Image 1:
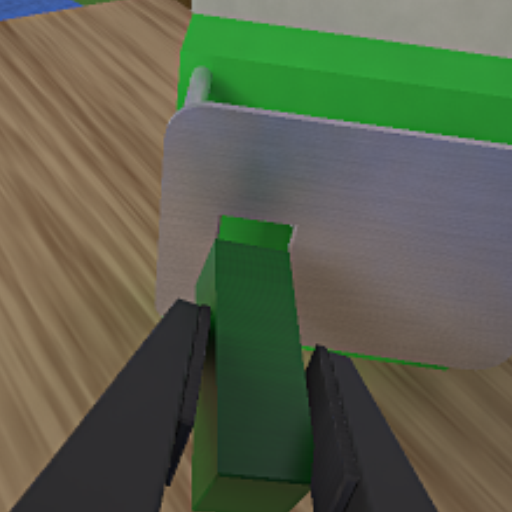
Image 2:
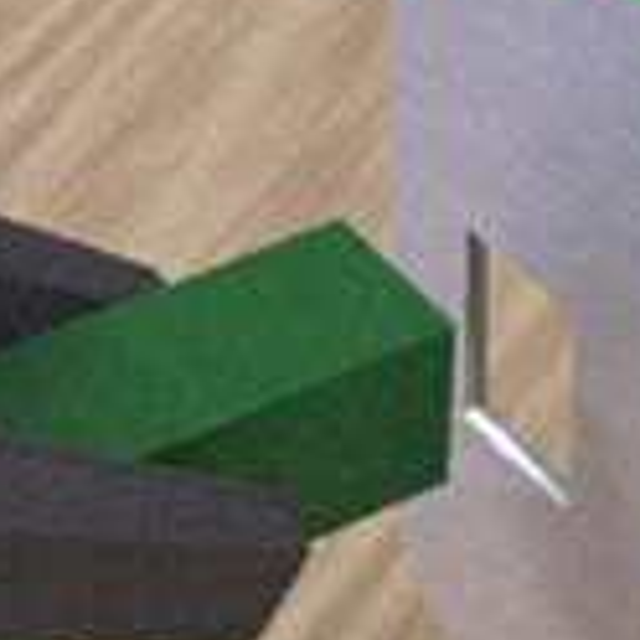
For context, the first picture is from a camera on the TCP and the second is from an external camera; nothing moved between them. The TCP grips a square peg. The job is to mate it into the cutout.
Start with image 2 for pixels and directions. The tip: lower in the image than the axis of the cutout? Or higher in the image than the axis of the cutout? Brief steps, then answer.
Tip at (398, 349), cutout at (516, 367)
Gap along the axis ≈ 10.5 mm
Pushed straight in, it lands at (502, 321)
Its miss has a component of 48.2 px toward the top of the picture
Scale that way ≈ 11.28 px/mm
Offset = 48.2 / 11.28 = 4.3 mm
Final answer: higher
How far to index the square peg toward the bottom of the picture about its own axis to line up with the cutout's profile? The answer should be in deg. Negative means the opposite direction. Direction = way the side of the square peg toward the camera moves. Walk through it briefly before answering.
Across its tip, its midline runs from (345, 298) to (453, 401)
Matched to the cutout, that would run from (345, 312) to (453, 387)
So it's rolled about 10° toward the bottom of the picture
Final answer: -10
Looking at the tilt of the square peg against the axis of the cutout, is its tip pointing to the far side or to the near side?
far side
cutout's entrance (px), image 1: (252, 248)
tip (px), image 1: (240, 267)
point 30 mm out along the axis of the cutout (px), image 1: (245, 346)
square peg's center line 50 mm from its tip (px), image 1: (252, 489)
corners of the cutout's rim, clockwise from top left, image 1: (221, 216), (294, 227), (281, 276), (214, 267)
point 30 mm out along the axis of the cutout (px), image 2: (212, 450)
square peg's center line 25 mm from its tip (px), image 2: (156, 450)
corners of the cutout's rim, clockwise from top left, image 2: (469, 235), (569, 320), (564, 500), (468, 410)
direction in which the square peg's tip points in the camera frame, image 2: [0.83, -0.41, 0.39]
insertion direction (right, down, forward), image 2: [0.89, -0.29, 0.35]
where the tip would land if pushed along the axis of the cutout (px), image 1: (243, 237)
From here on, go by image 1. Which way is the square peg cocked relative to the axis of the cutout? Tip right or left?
left
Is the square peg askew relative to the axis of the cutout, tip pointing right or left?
left
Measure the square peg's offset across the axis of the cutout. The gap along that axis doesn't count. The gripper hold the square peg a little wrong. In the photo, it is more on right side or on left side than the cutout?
Left side
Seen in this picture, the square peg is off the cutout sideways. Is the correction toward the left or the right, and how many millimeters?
Toward the right, 2.5 mm
